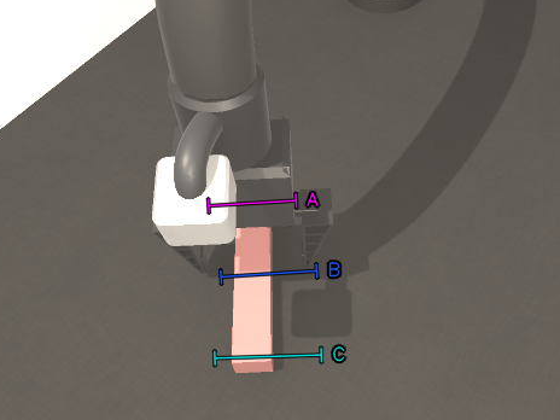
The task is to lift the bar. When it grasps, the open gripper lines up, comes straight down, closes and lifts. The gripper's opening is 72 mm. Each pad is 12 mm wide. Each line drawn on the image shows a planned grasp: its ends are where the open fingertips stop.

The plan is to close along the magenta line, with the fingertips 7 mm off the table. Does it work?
No
